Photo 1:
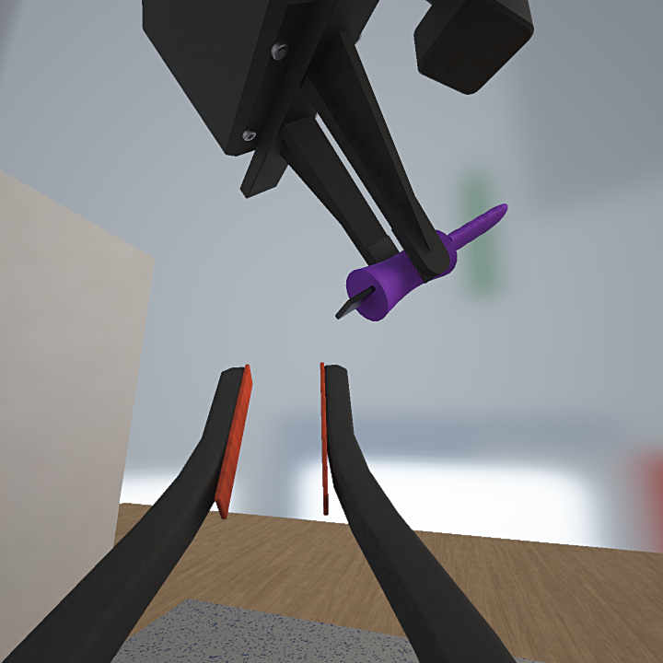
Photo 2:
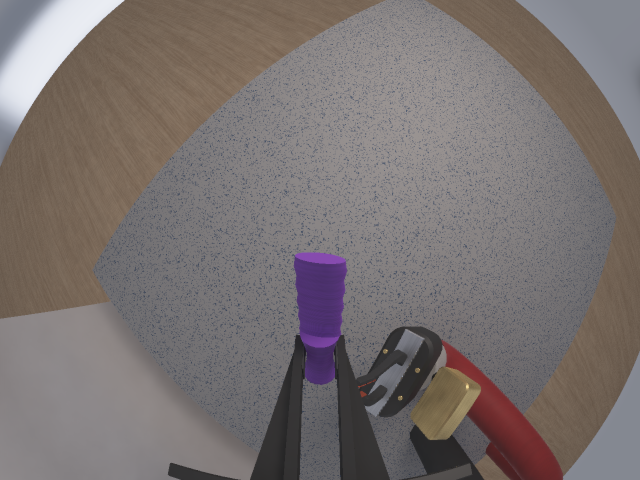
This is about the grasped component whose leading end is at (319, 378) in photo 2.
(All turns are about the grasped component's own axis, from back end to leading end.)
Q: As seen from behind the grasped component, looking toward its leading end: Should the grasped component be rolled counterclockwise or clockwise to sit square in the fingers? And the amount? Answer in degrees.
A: Counterclockwise, 11°
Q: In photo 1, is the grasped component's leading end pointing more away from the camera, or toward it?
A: Toward
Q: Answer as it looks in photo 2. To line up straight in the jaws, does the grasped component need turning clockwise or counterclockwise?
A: Counterclockwise
